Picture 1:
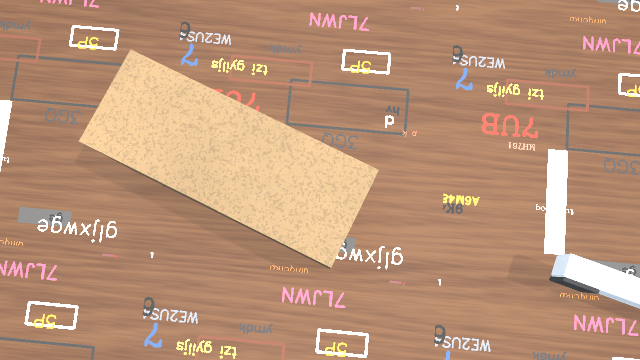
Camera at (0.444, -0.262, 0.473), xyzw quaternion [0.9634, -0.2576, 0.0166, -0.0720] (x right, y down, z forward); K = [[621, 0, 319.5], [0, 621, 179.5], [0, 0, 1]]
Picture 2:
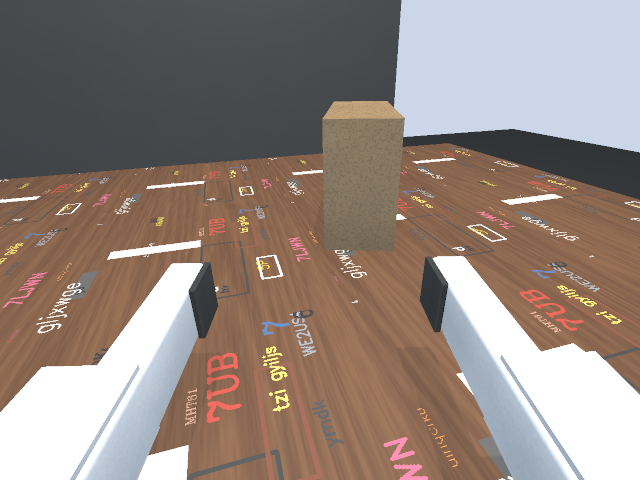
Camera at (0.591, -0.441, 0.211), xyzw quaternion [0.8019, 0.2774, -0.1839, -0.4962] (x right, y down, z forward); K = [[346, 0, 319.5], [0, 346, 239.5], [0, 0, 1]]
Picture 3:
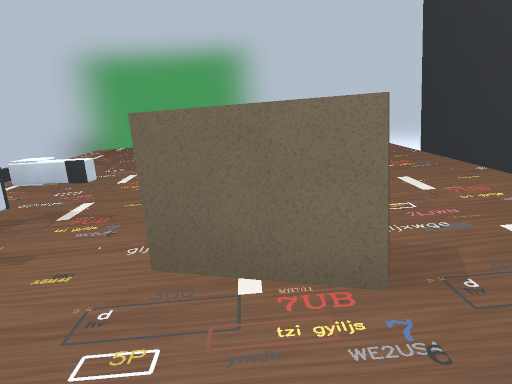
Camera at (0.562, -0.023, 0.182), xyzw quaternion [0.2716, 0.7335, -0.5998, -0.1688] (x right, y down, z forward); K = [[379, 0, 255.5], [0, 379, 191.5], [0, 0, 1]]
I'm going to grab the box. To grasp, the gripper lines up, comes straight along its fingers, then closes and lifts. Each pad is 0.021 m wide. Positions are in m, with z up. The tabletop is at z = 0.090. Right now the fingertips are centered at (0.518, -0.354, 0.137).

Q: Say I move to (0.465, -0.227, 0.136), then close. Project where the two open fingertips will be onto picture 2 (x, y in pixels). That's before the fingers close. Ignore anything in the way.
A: (315, 184) and (426, 182)

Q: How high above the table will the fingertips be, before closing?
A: 0.046 m

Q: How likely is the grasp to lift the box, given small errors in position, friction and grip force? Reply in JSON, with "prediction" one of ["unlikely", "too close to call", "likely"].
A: {"prediction": "likely"}

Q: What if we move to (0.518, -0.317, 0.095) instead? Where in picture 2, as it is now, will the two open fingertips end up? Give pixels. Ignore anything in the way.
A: (286, 320) and (443, 316)

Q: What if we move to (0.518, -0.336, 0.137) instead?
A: (249, 266) and (439, 261)
